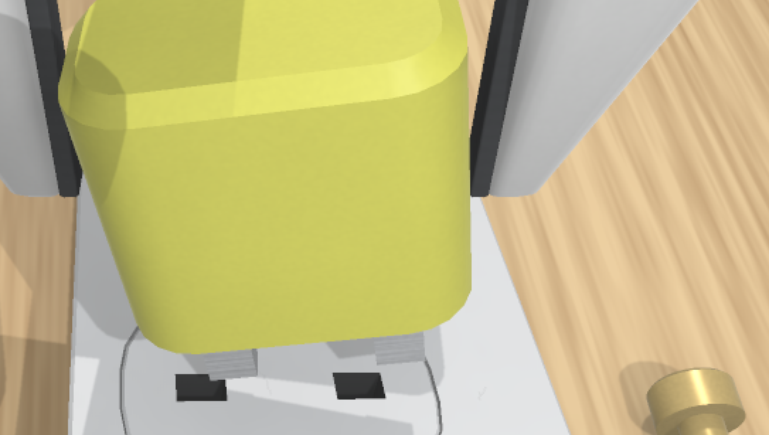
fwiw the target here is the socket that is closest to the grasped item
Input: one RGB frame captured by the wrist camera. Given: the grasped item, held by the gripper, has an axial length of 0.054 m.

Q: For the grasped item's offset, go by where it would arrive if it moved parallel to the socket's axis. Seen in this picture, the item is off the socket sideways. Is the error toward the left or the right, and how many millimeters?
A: Toward the right, 4.0 mm

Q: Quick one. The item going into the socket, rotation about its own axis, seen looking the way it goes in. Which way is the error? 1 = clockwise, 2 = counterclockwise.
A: 1

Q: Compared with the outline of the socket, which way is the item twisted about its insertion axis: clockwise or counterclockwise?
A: It's twisted clockwise.

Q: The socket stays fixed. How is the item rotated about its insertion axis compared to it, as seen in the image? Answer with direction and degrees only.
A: clockwise 5.7 degrees

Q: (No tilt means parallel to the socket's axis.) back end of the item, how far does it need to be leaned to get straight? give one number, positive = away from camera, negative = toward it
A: +4.4°

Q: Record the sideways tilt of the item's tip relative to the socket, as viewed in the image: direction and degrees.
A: Right, 14.3°

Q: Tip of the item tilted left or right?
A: Right
